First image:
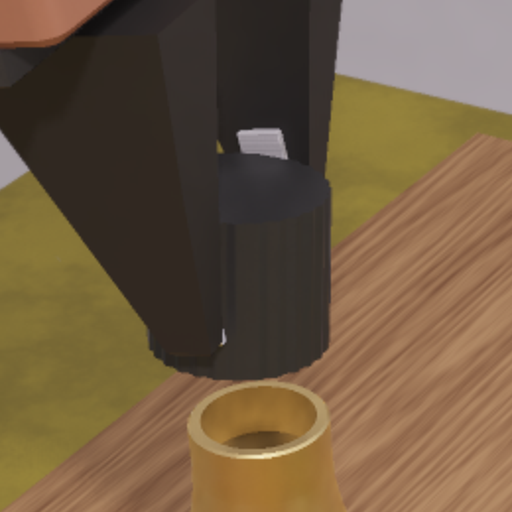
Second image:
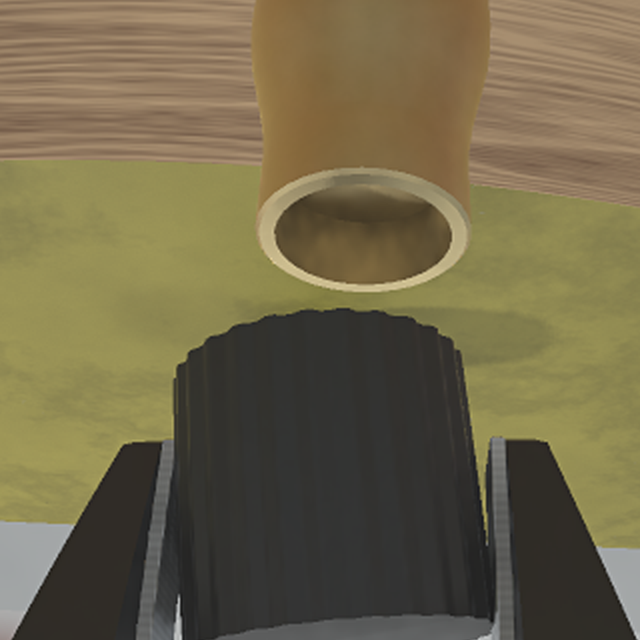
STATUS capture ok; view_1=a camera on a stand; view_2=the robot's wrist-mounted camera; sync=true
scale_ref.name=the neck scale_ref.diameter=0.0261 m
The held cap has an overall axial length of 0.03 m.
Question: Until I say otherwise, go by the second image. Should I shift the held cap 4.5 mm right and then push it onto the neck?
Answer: No. Swing the held cap's tail end 6 degrees left, pivoting on its leading end. Then make that move, and guide it straight on.
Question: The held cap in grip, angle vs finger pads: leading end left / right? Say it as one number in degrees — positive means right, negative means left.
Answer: -6
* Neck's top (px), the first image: [258, 417]
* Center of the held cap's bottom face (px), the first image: [239, 340]
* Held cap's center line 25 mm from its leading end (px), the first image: [238, 211]
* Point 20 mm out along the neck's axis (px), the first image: [250, 324]
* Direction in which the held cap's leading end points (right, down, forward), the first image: [-0.07, 0.89, 0.45]
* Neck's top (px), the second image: [363, 238]
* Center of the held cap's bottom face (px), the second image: [318, 379]
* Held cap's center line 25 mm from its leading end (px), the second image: [336, 601]
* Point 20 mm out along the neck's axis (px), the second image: [358, 387]
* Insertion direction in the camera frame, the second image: [0.00, -0.96, 0.29]
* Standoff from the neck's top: 19.1 mm
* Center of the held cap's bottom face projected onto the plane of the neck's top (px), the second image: [325, 238]
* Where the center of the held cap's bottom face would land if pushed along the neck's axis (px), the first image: [247, 429]
